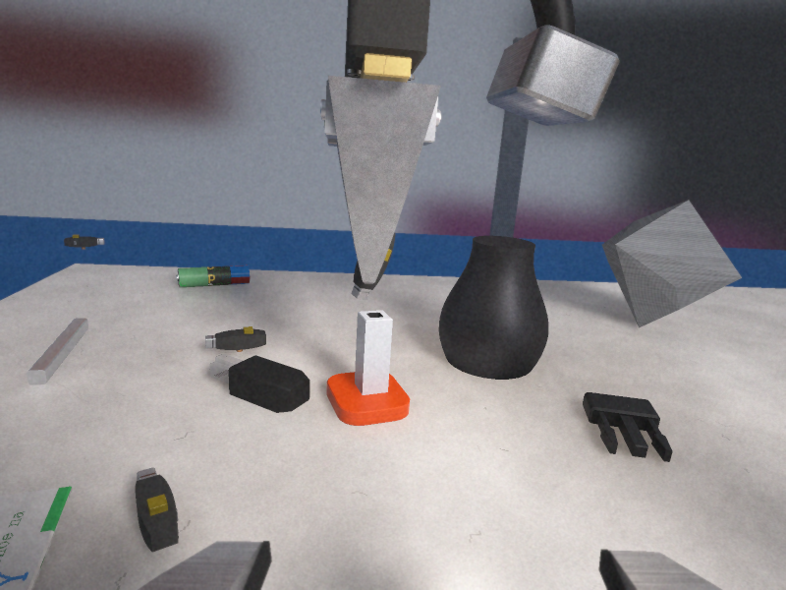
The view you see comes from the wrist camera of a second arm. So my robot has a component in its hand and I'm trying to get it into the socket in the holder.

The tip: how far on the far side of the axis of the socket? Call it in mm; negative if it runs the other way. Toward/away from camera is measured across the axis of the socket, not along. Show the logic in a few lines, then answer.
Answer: Tip at (358,296), socket at (374,315)
Gap along the axis ≈ 9.0 mm
Pushed straight in, it lands at (357,316)
Its miss has a component of 2.7 px toward the camera
Scale that way ≈ 0.79 px/mm
Offset = 2.7 / 0.79 = 3.4 mm
Answer: -3.4

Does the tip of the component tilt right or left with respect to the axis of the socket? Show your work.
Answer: Tip at (358,296)
10 mm back along its center line: (367,275)
If it were straight, that would be at (359,273)
The difference has a component of 7.5 px right
At about 2.42 px/mm, that's 7.5 / 2.42 = 3.1 mm
Its upper end leans asin(3.1 / 10) = 18° that way, so its tip points left
Answer: Left

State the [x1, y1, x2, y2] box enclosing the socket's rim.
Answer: [365, 312, 384, 318]

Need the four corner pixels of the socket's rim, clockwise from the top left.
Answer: (365,313), (379,312), (384,317), (370,318)

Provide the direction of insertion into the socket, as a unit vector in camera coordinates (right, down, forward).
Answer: [-0.06, 0.95, 0.30]
